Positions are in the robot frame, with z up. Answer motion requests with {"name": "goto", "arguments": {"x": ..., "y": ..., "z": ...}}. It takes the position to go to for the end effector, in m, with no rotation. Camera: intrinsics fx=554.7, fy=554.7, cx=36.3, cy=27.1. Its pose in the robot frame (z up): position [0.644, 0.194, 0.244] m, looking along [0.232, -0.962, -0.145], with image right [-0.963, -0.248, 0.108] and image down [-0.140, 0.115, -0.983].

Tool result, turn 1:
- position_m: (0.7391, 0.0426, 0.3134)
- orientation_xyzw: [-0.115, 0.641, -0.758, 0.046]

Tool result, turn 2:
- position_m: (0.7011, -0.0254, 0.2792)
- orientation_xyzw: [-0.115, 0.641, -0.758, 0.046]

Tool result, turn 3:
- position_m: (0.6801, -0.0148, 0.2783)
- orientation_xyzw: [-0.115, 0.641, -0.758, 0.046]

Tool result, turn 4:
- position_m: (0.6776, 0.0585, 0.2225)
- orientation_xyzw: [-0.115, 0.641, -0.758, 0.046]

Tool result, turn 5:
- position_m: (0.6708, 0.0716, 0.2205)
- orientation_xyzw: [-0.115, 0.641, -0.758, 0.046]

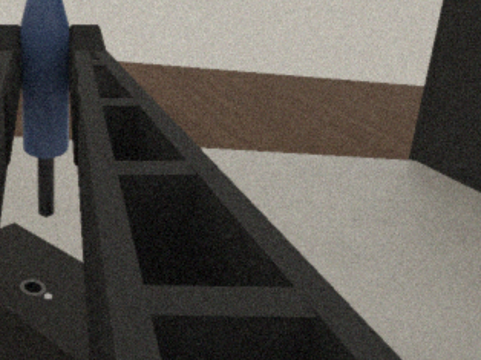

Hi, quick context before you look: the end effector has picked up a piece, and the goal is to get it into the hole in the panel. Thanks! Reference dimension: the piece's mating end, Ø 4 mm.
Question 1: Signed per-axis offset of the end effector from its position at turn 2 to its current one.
(-0.0303, 0.0970, -0.0587)
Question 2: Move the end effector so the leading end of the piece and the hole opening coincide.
{"name": "goto", "arguments": {"x": 0.6723, "y": 0.0700, "z": 0.1997}}
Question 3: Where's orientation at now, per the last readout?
[-0.115, 0.641, -0.758, 0.046]
